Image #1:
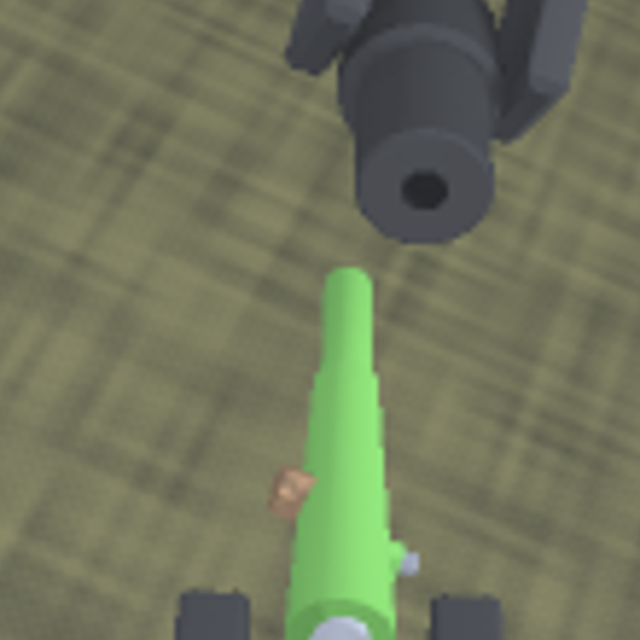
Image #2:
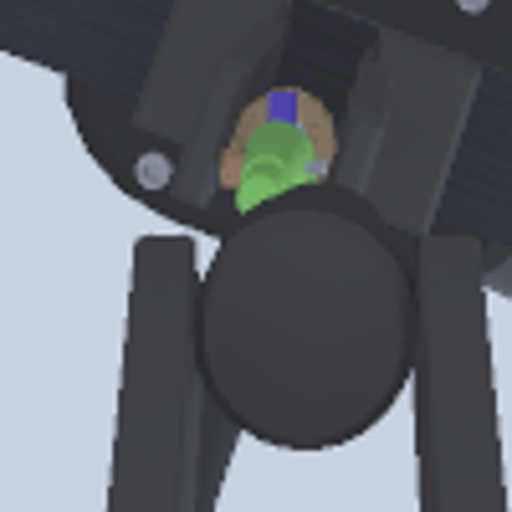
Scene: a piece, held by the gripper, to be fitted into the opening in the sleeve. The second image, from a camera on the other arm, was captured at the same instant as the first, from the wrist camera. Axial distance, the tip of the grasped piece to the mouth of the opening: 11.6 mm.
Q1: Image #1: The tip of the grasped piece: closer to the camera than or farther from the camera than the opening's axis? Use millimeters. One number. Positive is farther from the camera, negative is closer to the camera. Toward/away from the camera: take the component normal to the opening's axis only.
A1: +0.5
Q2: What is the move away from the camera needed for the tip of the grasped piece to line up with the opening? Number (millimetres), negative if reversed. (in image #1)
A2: -0.5
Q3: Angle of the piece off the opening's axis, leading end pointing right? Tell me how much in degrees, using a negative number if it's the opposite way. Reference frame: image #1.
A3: 0
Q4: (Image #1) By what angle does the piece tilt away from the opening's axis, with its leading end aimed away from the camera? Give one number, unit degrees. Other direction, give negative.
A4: +3
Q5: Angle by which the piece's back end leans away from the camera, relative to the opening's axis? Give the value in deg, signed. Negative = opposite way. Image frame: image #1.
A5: -3
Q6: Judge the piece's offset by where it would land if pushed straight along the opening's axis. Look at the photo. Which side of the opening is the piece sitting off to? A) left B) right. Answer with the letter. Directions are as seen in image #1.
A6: A
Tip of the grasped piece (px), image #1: (348, 286)
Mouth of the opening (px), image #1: (424, 190)
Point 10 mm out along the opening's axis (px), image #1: (427, 267)
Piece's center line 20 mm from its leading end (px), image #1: (344, 458)
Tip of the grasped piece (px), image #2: (258, 198)
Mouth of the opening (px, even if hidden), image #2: (319, 260)
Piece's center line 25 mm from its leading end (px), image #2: (272, 168)
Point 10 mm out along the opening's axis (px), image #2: (324, 237)
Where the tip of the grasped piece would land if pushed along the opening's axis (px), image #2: (247, 222)
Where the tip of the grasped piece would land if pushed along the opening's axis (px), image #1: (349, 196)
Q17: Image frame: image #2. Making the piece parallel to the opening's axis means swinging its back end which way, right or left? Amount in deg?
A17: 1° right
